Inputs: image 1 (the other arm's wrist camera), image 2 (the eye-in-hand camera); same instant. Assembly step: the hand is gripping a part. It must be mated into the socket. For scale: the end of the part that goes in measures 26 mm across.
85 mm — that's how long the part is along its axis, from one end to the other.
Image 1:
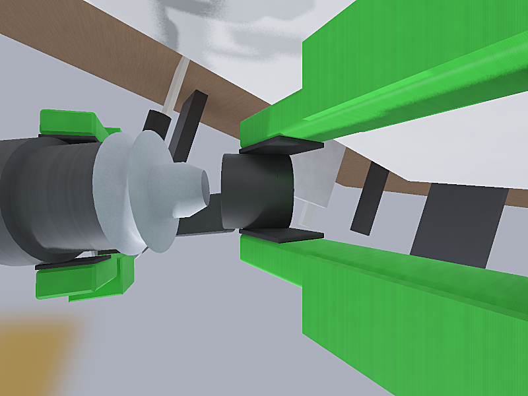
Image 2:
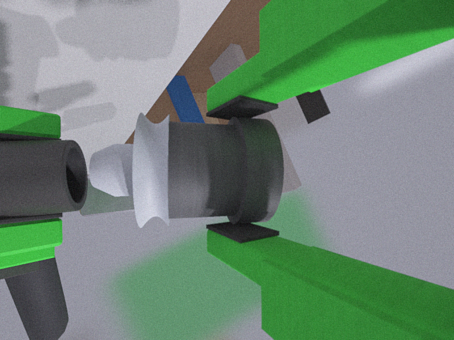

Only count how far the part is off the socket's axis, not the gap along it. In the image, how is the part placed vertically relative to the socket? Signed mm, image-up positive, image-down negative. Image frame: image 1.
+1.4 mm
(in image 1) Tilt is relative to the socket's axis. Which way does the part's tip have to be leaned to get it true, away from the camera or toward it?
Away
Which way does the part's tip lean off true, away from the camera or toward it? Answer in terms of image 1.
Toward
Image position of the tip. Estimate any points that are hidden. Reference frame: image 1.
[205, 188]
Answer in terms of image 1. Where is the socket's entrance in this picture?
[224, 191]
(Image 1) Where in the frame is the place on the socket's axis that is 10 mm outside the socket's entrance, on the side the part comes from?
[202, 191]
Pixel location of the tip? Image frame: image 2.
[95, 169]
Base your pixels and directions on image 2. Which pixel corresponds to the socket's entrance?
[77, 175]
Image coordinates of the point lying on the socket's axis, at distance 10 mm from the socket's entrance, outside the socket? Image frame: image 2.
[100, 173]
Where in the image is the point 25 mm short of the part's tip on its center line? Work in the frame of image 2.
[150, 170]
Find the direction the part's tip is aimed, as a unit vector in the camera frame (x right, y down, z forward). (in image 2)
[-0.97, 0.00, -0.23]
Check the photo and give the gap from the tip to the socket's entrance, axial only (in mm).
8.8
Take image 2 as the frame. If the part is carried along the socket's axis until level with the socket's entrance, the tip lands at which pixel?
[74, 171]
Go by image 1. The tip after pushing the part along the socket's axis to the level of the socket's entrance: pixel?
[224, 188]
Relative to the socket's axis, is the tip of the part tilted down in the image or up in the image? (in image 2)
up
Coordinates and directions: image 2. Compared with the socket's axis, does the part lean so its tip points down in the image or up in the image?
up
